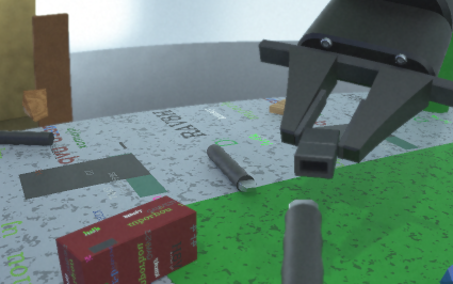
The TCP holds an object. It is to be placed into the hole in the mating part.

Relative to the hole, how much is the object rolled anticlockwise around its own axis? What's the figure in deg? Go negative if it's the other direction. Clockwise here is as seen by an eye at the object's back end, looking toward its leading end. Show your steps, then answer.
Across its leading end, its midline runs from (294, 203) to (312, 203)
Matched to the hole, that would run from (294, 203) to (312, 203)
So it's rolled about 0°
Final answer: 0
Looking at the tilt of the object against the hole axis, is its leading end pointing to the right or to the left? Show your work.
Leading end at (303, 203)
30 mm back along its center line: (302, 259)
If it were straight, that would be at (287, 258)
The difference has a component of 14.7 px to the right
At about 3.47 px/mm, that's 14.7 / 3.47 = 4.2 mm
Its back end leans asin(4.2 / 30) = 8° that way, so its leading end points to the left
Final answer: Left
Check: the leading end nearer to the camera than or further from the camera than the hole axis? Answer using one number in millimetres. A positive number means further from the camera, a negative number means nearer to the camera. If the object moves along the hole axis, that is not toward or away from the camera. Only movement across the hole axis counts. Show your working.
Leading end at (303, 203), hole at (313, 167)
Gap along the axis ≈ 11.4 mm
Pushed straight in, it lands at (308, 185)
Its miss has a component of 19.4 px further from the camera
Scale that way ≈ 2.44 px/mm
Offset = 19.4 / 2.44 = 8.0 mm
Final answer: 8.0
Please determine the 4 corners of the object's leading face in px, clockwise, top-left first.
(294, 199), (312, 199), (312, 206), (295, 206)
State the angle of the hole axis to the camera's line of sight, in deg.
30 deg
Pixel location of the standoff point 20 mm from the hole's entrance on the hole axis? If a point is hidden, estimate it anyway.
(304, 197)
